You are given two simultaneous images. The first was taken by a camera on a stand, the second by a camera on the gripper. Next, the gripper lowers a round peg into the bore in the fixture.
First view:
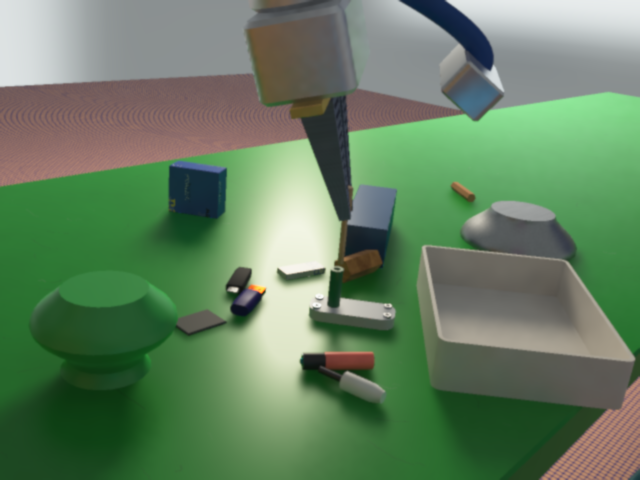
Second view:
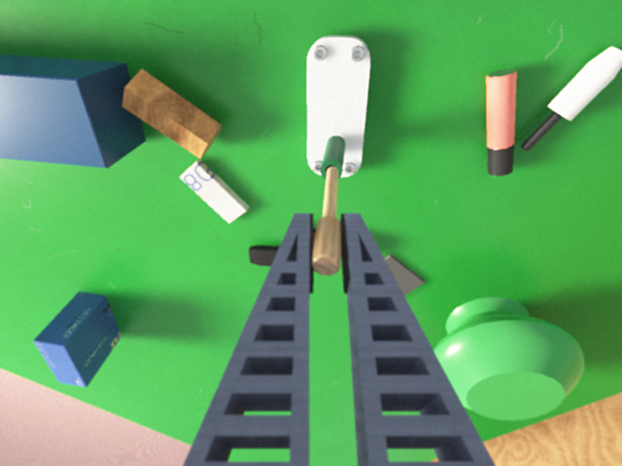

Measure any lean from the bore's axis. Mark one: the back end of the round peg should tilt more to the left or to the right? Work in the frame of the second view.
left
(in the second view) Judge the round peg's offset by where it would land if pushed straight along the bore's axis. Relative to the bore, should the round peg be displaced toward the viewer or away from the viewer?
Away from the viewer
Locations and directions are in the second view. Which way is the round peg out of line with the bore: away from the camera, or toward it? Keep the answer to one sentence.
It is out of line toward the camera.
